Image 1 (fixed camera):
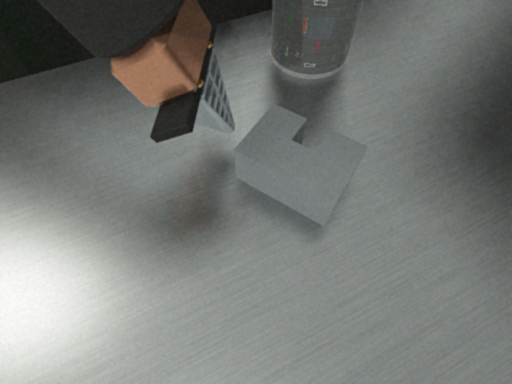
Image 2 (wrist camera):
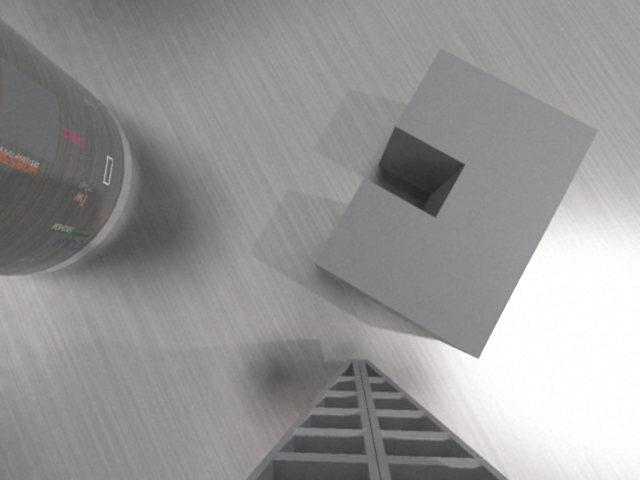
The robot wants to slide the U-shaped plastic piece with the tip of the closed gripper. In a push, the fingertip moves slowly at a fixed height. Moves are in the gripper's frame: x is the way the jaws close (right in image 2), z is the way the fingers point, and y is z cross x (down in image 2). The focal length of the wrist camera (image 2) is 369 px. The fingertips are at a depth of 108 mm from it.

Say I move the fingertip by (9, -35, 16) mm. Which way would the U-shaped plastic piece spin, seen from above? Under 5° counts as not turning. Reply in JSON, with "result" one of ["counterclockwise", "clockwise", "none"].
{"result": "clockwise"}
